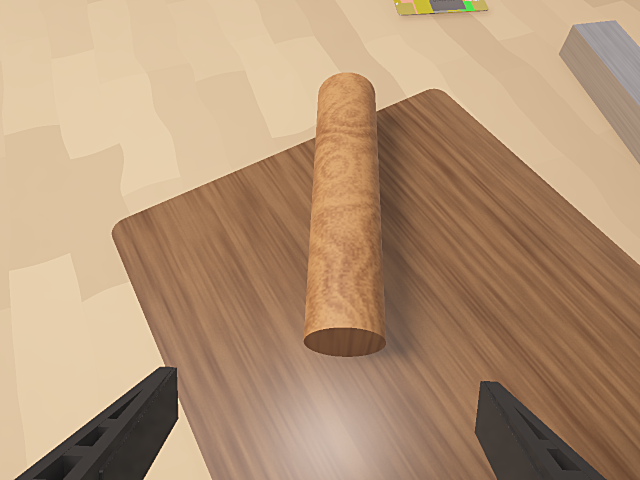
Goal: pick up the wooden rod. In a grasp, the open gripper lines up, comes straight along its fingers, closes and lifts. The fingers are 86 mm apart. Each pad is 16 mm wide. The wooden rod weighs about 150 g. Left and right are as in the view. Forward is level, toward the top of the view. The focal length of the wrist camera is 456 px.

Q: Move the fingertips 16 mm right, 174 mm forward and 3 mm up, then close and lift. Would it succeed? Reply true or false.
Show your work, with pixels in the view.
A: Open fingertips: (269, 30) and (445, 34)
Their height above the table: 110 mm
Way in: clear.
Between the pads: nothing. They close 88 mm to the side of it.
Answer: false
